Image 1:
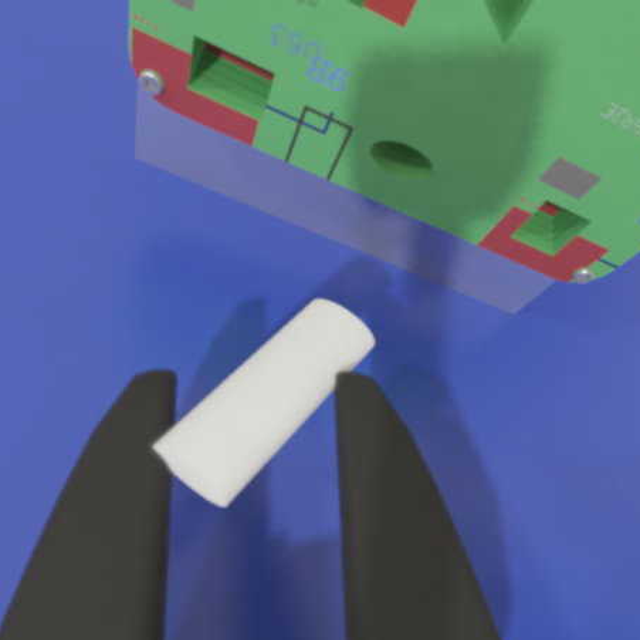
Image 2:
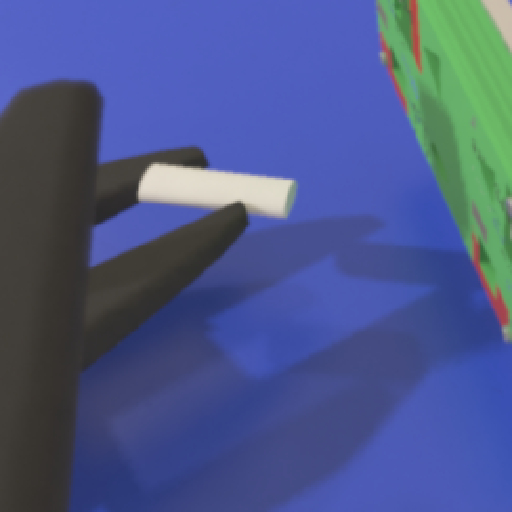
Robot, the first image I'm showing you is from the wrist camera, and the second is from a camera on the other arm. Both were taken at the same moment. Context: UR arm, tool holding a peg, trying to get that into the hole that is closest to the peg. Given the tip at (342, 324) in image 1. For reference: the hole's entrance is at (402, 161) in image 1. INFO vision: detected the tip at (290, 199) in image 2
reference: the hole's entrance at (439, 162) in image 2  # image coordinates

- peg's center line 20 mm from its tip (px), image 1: (283, 382)
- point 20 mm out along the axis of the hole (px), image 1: (391, 222)
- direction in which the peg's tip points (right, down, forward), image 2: [0.99, 0.11, -0.06]
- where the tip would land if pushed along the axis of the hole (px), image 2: (434, 158)
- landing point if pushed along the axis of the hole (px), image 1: (374, 165)
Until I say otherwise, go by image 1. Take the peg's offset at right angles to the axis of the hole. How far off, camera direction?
3 mm too far from the camera.
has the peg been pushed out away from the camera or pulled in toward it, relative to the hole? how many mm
pushed out away from the camera, 3 mm
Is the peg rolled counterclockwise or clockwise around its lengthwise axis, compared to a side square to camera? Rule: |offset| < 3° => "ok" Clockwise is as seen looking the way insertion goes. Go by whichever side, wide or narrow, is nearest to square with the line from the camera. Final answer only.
counterclockwise
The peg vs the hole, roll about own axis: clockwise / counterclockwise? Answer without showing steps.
counterclockwise
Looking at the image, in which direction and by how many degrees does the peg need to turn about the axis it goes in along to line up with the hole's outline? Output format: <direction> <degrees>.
clockwise 13
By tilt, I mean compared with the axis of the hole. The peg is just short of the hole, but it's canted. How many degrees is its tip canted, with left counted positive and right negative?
-25°
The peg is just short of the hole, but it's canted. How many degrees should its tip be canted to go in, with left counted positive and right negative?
+25°
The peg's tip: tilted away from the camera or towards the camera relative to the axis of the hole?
away
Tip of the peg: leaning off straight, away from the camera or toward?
Away
